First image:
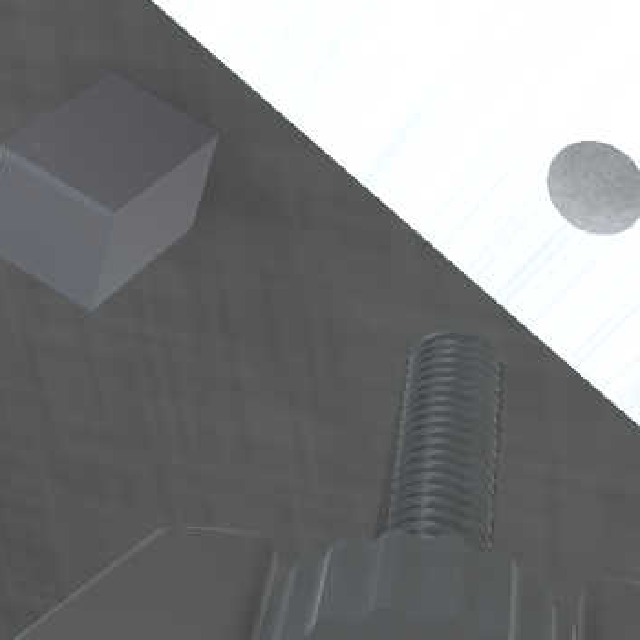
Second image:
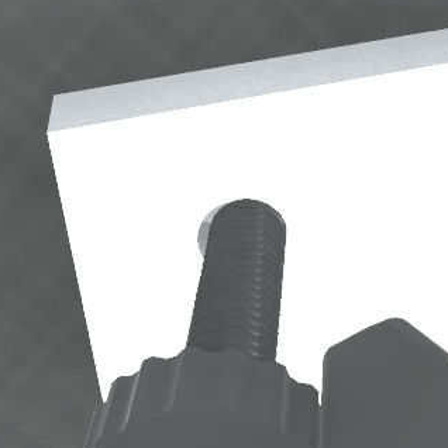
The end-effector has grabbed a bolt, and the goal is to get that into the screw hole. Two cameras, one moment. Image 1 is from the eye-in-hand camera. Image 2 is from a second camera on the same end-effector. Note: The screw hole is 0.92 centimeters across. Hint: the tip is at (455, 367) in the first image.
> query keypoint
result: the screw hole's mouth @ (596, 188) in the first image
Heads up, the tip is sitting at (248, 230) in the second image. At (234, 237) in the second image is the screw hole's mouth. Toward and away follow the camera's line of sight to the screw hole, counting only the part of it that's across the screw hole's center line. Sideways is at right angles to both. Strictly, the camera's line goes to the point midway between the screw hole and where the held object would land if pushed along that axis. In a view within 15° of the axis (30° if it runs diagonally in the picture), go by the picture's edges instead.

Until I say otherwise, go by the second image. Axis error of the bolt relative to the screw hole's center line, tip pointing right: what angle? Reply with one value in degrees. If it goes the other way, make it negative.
17

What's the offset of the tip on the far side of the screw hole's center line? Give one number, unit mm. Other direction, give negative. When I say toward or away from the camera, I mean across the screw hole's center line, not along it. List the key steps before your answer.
The second image: tip at (248, 230), screw hole at (234, 237)
The first image: tip at (455, 367), screw hole at (596, 188)
Let g be the gap along the axis, d the offset away from the second image's camera, and s the offset to the right in the second image
s ≈ 1.7 mm
In the second image it looks -0.1 mm out along the axis: 0.32 g + 0.95 d - 0.02 s = -0.1
In the first image it looks 17.9 mm out along the axis: 0.54 g - 0.83 d + 0.13 s = 17.9
Solving: g = 21.5 mm, d = -7.3 mm
Final answer: -7.3

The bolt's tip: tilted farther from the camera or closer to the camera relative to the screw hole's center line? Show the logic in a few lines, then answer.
Tip at (248, 230)
30 mm back along its center line: (218, 436)
If it were straight, that would be at (306, 347)
The difference has a component of 53.2 px farther from the camera
At about 11.93 px/mm, that's 53.2 / 11.93 = 4.5 mm
Its back end leans asin(4.5 / 30) = 9° that way, so its tip points closer to the camera
Final answer: closer
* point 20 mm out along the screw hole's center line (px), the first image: (512, 302)
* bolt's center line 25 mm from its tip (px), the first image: (427, 584)
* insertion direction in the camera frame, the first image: [0.39, -0.49, 0.78]
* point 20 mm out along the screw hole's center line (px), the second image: (259, 294)
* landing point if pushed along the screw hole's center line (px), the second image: (223, 178)
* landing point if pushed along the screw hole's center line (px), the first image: (548, 242)
